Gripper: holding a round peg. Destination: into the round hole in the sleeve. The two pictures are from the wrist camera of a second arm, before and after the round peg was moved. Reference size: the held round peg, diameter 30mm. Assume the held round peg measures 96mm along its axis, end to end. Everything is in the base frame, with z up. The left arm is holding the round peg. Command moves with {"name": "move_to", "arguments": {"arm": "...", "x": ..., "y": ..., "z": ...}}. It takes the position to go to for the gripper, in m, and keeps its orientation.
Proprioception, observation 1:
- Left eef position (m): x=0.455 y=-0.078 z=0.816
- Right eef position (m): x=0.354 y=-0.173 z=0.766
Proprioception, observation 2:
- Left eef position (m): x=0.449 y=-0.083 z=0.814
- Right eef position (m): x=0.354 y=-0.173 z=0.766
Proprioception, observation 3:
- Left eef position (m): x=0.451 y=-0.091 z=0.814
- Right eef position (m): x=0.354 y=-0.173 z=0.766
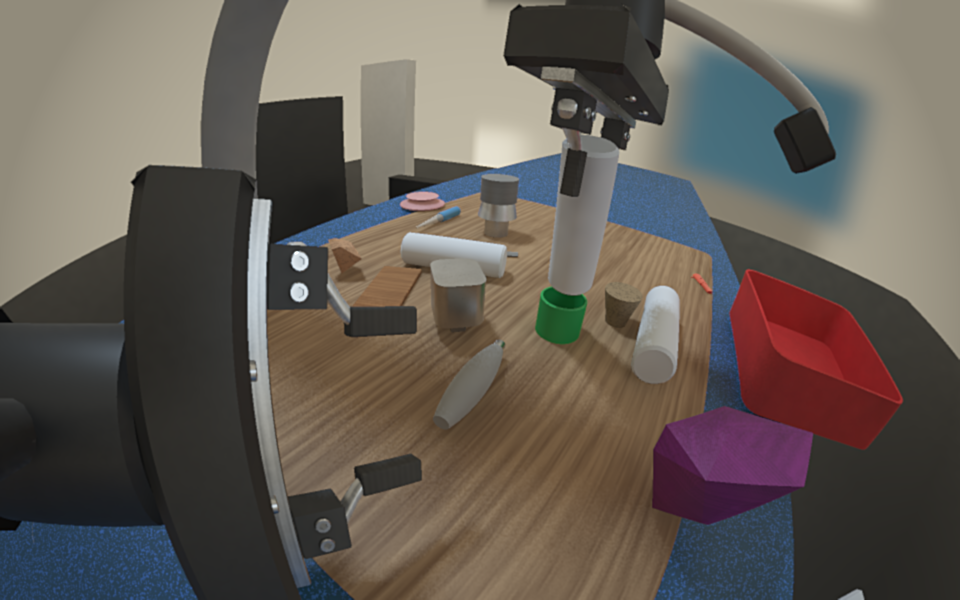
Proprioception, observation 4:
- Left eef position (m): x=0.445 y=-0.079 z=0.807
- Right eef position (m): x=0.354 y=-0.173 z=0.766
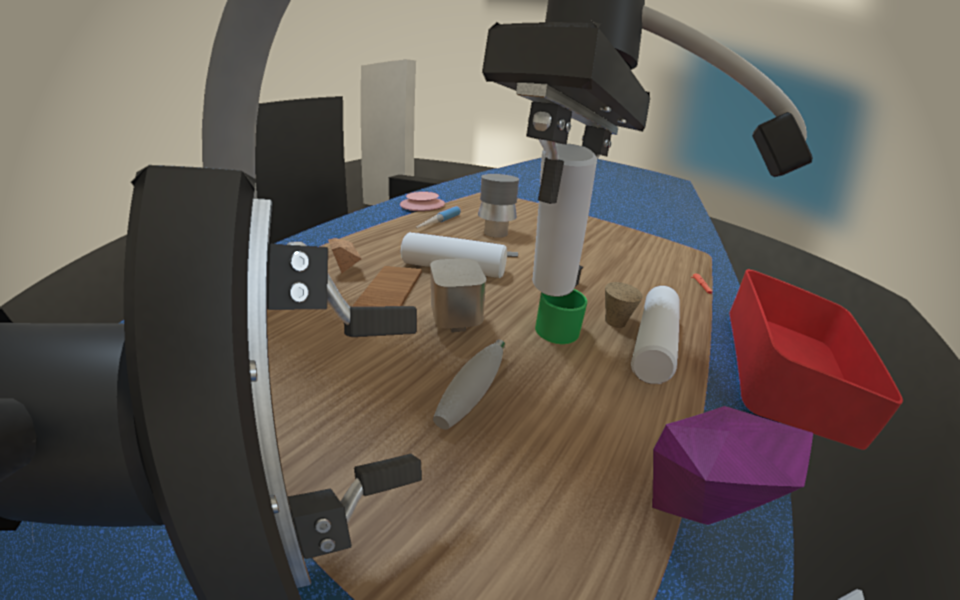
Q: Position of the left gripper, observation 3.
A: x=0.451 y=-0.091 z=0.814
